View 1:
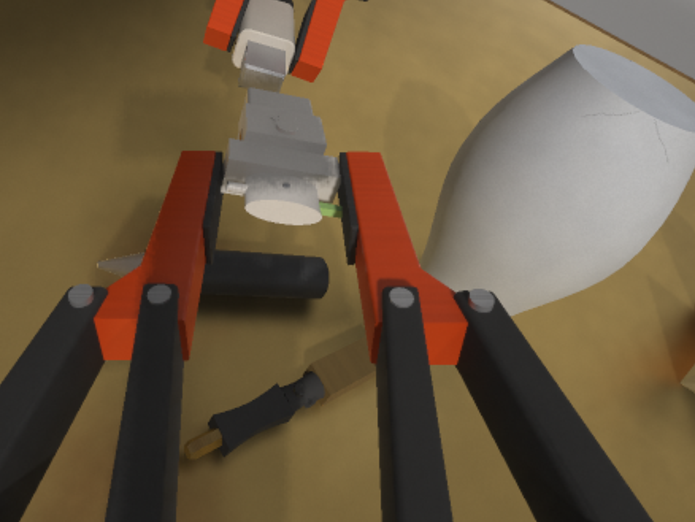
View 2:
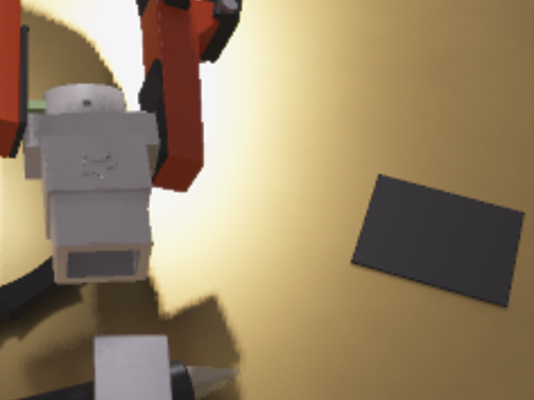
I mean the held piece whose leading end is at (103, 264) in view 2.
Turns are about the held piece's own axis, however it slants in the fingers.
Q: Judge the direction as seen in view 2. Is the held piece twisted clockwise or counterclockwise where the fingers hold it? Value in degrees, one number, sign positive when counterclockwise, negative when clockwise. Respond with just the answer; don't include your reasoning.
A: 14
